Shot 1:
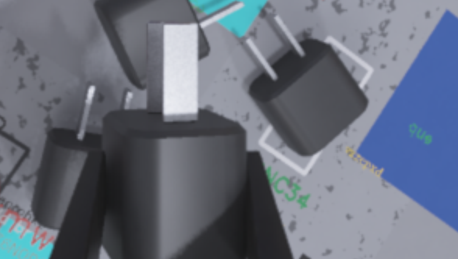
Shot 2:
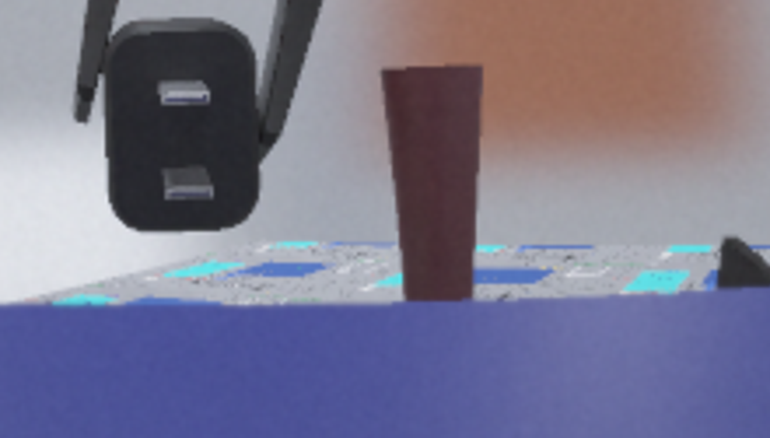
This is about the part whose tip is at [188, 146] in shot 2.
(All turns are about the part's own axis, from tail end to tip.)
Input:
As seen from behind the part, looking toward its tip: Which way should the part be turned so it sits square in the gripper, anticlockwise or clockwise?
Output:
Anticlockwise
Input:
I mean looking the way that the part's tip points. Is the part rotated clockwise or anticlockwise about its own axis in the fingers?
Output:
Clockwise
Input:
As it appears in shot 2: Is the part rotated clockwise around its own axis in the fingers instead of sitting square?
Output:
No
